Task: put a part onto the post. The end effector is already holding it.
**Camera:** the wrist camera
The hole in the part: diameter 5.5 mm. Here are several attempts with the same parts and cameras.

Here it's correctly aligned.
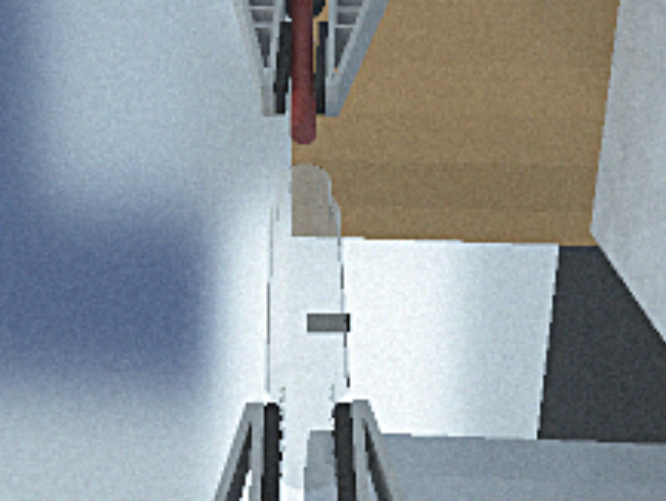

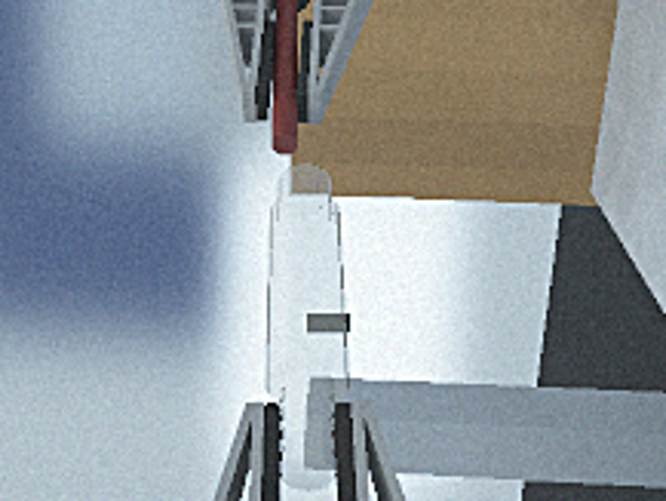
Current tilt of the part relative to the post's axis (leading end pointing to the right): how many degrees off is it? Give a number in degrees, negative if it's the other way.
0

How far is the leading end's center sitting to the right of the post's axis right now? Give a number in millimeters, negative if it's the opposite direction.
3.8

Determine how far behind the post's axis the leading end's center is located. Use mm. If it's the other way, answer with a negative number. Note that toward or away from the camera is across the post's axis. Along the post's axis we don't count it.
-0.3
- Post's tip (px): (284, 144)
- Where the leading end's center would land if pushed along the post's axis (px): (304, 143)
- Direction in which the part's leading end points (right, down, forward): [-0.01, -0.69, 0.72]

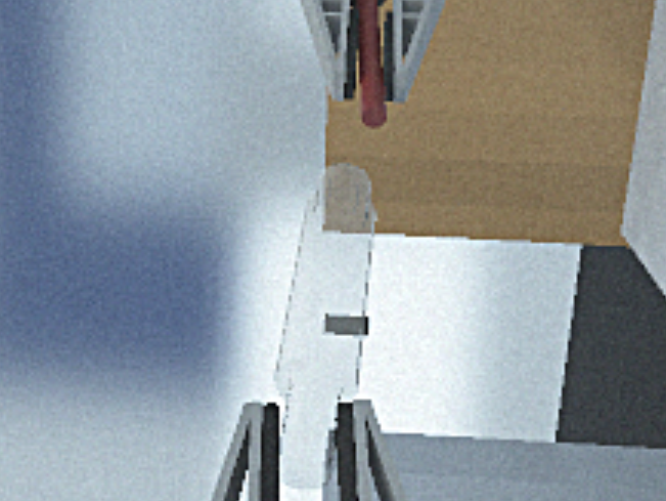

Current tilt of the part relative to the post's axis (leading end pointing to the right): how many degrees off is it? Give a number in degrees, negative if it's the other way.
6

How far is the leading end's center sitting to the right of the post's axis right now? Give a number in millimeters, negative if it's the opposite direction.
-6.3

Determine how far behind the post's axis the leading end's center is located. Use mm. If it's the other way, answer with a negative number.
-2.5
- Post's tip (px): (374, 117)
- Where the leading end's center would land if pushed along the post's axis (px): (343, 108)
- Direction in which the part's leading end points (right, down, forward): [0.12, -0.69, 0.71]

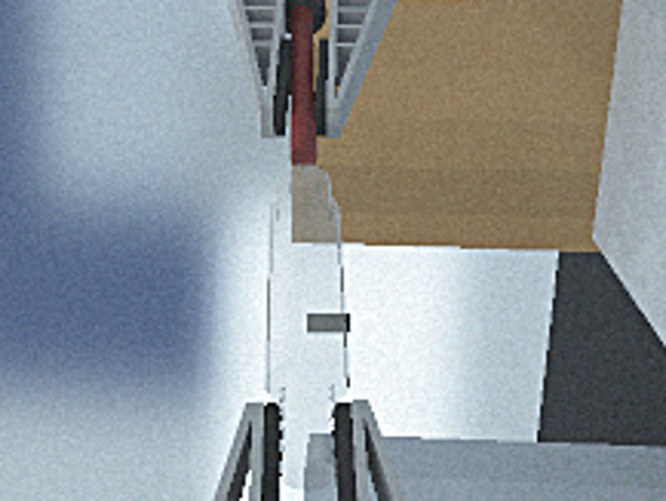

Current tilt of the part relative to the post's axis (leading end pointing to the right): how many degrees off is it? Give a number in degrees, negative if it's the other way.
0

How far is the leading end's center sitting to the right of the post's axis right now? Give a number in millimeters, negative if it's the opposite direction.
0.0

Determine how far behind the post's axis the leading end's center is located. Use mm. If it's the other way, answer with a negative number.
0.0
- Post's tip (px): (303, 157)
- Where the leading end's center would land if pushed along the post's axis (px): (303, 157)
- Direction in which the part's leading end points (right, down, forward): [-0.01, -0.69, 0.72]

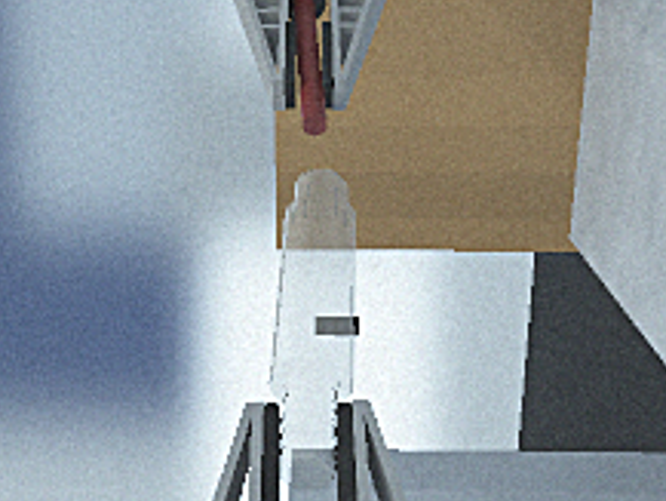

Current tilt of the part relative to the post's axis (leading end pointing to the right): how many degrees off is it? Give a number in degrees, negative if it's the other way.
5

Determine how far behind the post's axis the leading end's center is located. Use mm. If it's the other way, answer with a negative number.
-2.7
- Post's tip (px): (314, 125)
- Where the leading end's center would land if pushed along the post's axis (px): (314, 114)
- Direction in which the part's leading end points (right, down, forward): [0.04, -0.68, 0.73]

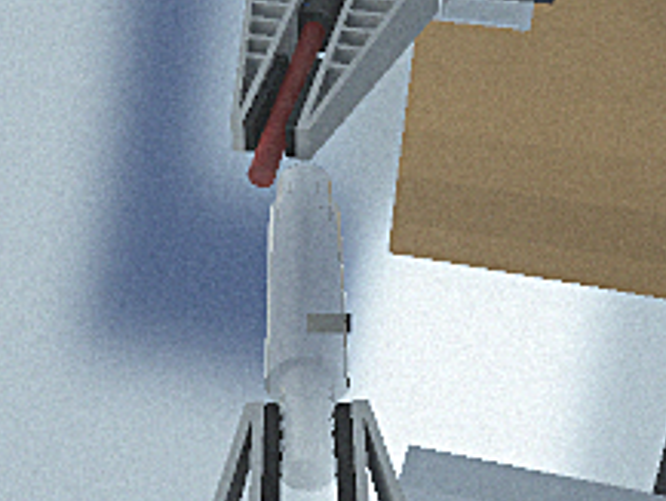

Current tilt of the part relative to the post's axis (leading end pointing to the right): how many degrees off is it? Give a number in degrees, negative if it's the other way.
-11

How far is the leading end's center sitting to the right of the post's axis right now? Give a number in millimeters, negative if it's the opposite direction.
8.1

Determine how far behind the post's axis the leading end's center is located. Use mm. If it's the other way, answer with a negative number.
-2.5
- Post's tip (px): (261, 176)
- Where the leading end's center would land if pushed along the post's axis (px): (305, 180)
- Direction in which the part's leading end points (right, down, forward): [-0.01, -0.69, 0.72]
